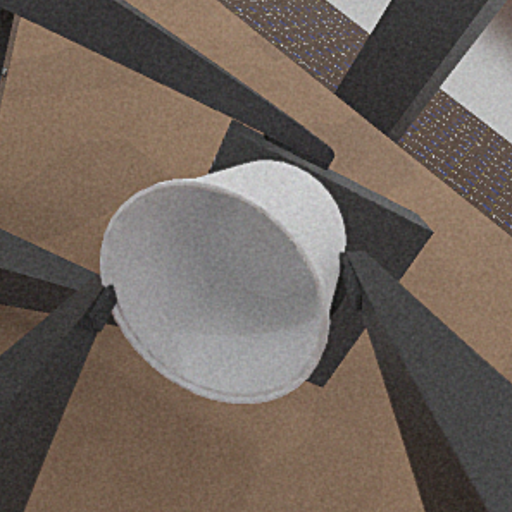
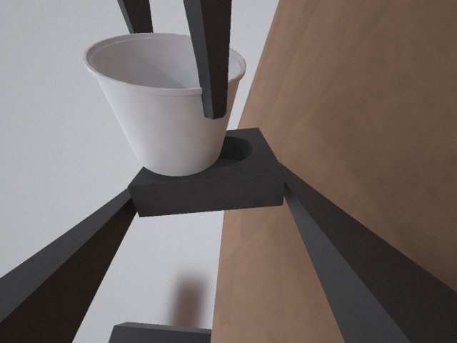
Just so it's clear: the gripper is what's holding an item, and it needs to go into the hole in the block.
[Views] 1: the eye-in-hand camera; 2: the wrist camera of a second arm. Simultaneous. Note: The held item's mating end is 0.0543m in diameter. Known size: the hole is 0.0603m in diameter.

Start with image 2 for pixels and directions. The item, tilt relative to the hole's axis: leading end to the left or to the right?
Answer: Left
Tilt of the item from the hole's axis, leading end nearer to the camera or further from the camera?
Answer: Further
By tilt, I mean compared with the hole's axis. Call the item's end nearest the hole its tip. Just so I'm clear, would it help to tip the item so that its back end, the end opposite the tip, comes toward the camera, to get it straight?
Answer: No
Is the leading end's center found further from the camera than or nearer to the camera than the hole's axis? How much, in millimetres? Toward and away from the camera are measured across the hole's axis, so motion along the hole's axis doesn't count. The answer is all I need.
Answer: Nearer, 8.7 mm
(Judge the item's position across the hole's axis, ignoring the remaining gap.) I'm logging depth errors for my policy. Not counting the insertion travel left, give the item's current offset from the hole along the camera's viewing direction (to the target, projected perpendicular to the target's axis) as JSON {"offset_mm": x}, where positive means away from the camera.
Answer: {"offset_mm": -8.7}
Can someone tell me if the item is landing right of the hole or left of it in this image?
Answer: It's landing left of it.
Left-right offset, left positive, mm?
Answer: 21.0 mm
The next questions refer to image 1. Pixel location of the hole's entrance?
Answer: (276, 277)
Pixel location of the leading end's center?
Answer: (272, 235)
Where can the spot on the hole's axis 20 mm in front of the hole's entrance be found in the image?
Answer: (278, 302)
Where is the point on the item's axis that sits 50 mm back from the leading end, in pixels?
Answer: (210, 299)
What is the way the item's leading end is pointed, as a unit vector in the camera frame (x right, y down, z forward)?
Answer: [0.37, -0.46, 0.81]
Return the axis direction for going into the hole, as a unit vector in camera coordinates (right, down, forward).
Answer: [-0.01, -0.48, 0.88]
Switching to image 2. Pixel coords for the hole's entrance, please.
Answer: (211, 149)
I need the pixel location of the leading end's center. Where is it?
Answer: (179, 144)
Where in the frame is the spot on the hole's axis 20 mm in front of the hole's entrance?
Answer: (208, 122)
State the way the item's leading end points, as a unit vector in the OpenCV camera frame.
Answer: [-0.11, 0.67, 0.73]
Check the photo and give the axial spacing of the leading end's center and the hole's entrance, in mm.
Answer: 10.3 mm
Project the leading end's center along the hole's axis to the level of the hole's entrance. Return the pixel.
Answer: (182, 159)
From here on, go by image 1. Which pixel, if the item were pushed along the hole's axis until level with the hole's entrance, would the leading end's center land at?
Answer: (271, 225)
